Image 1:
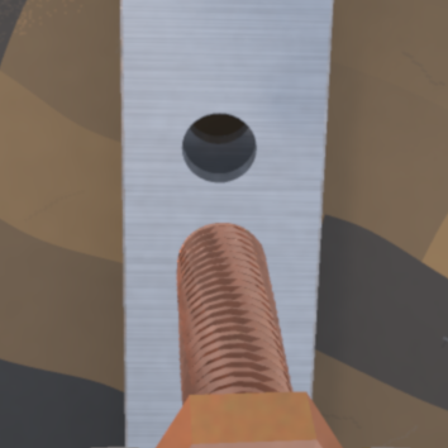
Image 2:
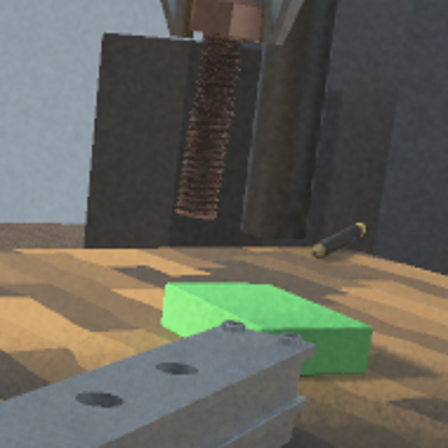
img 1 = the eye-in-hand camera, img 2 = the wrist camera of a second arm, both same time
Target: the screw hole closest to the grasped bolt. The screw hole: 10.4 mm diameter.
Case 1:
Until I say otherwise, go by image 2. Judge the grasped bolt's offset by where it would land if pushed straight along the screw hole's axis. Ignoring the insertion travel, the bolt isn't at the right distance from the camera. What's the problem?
It's too far from the camera.
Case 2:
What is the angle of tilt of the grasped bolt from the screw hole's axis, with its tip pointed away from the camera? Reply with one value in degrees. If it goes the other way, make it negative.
0.4
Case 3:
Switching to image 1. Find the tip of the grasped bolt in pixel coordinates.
(220, 261)
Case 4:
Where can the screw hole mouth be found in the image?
(219, 148)
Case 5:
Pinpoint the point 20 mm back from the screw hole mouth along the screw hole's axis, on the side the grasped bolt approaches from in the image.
(220, 206)
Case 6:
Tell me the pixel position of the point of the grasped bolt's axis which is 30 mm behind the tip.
(239, 411)
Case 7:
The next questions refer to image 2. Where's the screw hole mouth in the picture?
(176, 368)
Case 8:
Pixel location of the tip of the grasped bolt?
(195, 214)
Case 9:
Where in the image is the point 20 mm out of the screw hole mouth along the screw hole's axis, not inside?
(186, 285)
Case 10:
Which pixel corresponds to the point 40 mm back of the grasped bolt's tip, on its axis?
(225, 33)
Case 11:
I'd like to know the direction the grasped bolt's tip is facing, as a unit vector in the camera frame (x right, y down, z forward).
[-0.16, 0.95, 0.28]
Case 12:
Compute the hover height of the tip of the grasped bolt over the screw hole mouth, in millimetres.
36.5 mm
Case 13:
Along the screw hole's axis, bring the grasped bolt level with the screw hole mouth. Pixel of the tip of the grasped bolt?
(177, 368)
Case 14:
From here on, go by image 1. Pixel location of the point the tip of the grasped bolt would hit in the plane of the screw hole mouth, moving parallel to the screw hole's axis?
(218, 143)
